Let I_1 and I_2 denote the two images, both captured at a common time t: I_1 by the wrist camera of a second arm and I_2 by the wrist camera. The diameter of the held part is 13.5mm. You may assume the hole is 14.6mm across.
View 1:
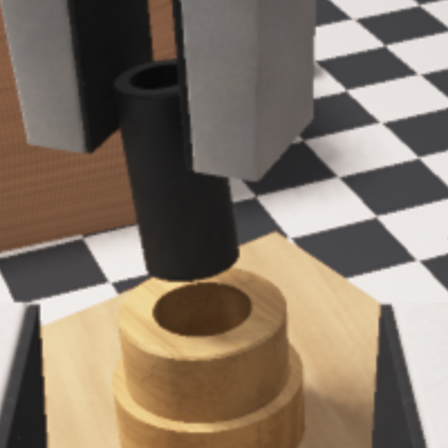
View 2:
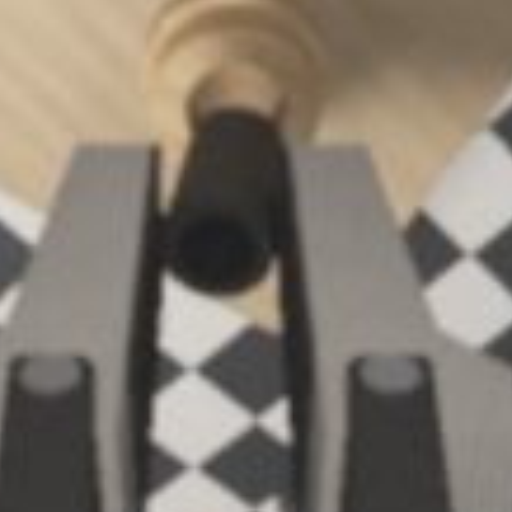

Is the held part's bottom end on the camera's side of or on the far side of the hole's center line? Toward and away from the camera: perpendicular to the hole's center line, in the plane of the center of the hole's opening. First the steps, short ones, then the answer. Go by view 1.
View 1: leading end at (192,259), hole at (202,308)
View 2: leading end at (236,152), hole at (235,111)
Let g be the gap along the axis, d the offset away from view 1's camera, and s the offset to the right in view 1
s ≈ -0.8 mm
In view 1 it looks 7.1 mm out along the axis: 0.84 g + 0.54 d = 7.1
In view 2 it looks 5.5 mm out along the axis: 0.4 g - 0.82 d - 0.4 s = 5.5
Solving: g = 9.5 mm, d = -1.7 mm
Final answer: Camera's side

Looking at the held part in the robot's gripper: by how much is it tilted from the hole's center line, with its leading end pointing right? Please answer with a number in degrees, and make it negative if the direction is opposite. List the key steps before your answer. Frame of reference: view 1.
Leading end at (192,259)
20 mm back along its center line: (170,127)
If it were straight, that would be at (181,130)
The difference has a component of 10.5 px left
At about 7.5 px/mm, that's 10.5 / 7.5 = 1.4 mm
Its rear end leans asin(1.4 / 20) = 4° that way, so its leading end points right
Final answer: 4

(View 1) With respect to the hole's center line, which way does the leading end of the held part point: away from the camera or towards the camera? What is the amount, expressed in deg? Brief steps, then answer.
Leading end at (192,259)
20 mm back along its center line: (170,127)
If it were straight, that would be at (181,130)
The difference has a component of 4.9 px away from the camera
At about 3.36 px/mm, that's 4.9 / 3.36 = 1.5 mm
Its rear end leans asin(1.5 / 20) = 4° that way, so its leading end points towards the camera
Final answer: Towards, 4°
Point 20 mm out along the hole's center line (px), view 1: (192,187)
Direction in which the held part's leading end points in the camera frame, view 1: [0.14, 0.84, 0.53]
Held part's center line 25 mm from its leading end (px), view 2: (218,240)
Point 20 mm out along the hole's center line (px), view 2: (237,175)
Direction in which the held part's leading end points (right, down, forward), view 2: [0.10, -0.45, 0.89]
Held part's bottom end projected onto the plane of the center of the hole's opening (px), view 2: (235,123)
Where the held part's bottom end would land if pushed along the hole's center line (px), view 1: (197,315)

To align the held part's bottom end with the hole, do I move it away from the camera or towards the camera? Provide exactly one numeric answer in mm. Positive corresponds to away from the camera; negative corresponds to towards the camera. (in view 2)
-1.8

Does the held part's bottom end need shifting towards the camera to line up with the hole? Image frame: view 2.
Yes
